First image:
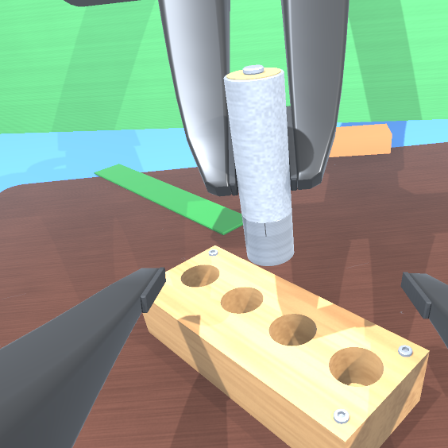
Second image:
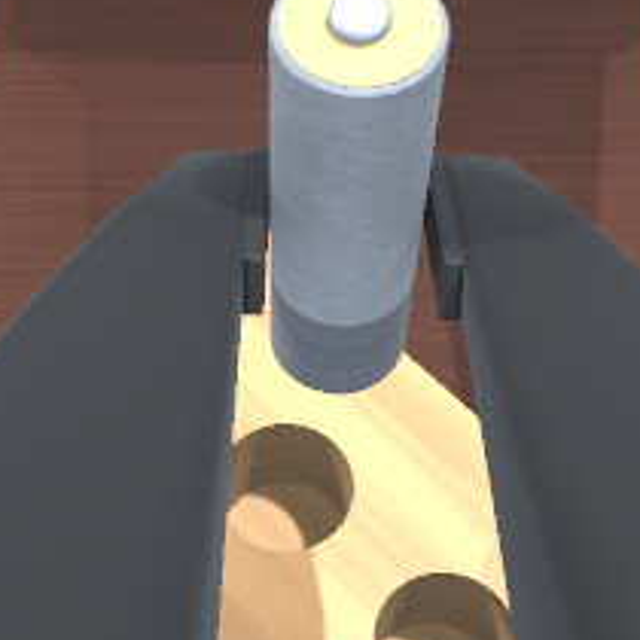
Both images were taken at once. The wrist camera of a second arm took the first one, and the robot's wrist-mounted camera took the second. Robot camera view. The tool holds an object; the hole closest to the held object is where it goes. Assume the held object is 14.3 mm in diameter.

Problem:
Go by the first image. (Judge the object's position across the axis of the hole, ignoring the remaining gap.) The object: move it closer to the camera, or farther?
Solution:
Farther
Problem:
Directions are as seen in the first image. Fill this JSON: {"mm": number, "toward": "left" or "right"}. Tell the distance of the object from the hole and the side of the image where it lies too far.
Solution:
{"mm": 5.2, "toward": "left"}
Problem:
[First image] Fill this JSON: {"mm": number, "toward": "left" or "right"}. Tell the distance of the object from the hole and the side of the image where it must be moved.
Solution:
{"mm": 5.2, "toward": "right"}
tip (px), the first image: [270, 254]
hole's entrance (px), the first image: [292, 329]
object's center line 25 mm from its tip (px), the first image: [263, 175]
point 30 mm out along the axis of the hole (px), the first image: [288, 257]
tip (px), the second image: [337, 335]
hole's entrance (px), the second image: [285, 485]
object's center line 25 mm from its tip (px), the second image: [346, 202]
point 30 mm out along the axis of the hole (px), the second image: [287, 370]
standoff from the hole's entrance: 33.4 mm
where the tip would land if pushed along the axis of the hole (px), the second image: [327, 468]
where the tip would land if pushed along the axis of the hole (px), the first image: [278, 334]
